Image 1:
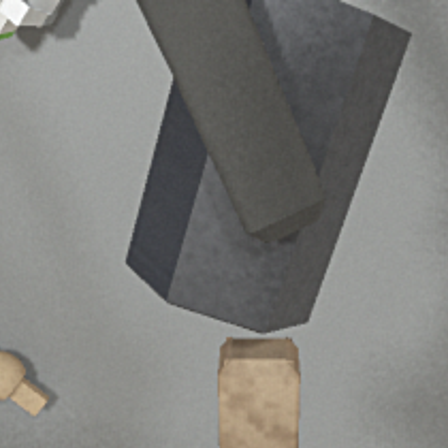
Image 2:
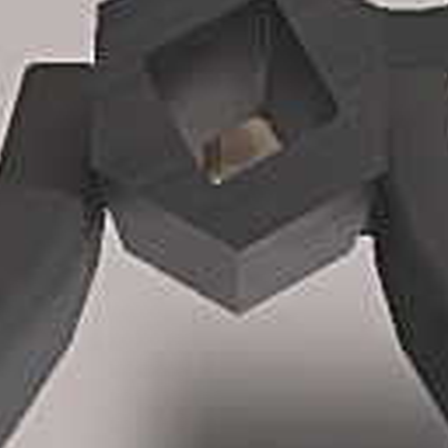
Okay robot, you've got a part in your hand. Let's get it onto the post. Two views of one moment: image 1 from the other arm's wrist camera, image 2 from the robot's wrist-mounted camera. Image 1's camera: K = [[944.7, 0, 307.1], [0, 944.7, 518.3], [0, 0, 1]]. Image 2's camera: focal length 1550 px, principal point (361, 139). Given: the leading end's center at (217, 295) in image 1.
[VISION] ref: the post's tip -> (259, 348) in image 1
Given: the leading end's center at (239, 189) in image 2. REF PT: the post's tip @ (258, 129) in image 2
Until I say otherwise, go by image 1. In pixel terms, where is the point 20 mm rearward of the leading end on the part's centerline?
(272, 119)
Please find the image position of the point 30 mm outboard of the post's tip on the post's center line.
(260, 68)
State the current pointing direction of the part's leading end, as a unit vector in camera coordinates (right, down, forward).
[-0.33, 0.84, 0.44]
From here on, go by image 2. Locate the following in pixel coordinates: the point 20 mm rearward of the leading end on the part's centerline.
(240, 132)
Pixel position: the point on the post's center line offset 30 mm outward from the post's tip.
(294, 157)
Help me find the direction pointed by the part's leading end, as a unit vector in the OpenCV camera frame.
[-0.08, 0.24, 0.97]
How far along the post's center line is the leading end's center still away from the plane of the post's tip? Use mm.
6 mm
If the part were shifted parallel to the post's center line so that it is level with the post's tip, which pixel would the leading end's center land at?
(234, 182)
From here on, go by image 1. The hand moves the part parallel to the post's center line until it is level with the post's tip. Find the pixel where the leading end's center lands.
(218, 341)
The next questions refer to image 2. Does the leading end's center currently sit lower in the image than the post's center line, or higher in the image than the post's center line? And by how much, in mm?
5 mm lower
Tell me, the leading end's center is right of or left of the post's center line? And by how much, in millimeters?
2 mm left
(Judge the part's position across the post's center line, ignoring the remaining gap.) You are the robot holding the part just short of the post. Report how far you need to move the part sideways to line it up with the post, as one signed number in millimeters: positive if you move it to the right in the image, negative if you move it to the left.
+2 mm
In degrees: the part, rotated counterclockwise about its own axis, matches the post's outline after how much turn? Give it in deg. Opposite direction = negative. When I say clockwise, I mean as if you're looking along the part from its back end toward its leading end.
-30
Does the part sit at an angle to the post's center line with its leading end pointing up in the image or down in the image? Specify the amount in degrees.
18 deg down
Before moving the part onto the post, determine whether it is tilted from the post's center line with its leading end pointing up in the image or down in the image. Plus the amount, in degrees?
18 deg down
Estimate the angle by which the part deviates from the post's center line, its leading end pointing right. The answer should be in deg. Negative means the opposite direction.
4
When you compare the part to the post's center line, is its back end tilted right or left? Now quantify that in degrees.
4 deg left
